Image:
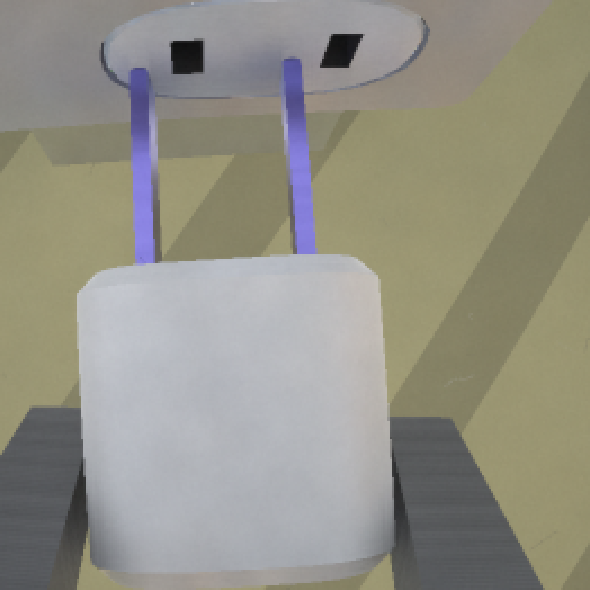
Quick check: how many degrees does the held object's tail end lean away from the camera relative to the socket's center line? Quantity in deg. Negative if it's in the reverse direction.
0
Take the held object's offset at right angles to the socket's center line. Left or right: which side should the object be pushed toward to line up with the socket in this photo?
right
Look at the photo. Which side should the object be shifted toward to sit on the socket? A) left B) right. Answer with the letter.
B
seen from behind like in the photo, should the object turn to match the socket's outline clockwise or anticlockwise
clockwise
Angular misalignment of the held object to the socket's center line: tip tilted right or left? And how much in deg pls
0°
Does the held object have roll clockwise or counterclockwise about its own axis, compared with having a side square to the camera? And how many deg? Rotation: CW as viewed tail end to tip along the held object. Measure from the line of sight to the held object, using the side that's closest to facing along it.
counterclockwise, 1°
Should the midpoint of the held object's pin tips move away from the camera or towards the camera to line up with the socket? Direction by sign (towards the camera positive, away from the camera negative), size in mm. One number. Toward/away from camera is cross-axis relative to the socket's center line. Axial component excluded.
3
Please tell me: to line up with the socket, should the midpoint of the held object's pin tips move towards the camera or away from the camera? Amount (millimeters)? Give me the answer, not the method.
towards, 3 mm
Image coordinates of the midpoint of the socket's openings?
(264, 54)
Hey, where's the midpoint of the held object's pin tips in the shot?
(216, 73)
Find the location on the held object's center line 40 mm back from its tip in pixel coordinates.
(243, 550)
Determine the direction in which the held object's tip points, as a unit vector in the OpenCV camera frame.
[-0.06, -0.99, 0.14]
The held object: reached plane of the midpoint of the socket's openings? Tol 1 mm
yes
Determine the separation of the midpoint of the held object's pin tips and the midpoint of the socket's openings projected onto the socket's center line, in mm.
0 mm
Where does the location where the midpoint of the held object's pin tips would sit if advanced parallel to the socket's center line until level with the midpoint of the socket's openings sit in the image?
(215, 71)
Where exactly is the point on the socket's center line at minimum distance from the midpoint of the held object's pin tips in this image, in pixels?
(264, 56)
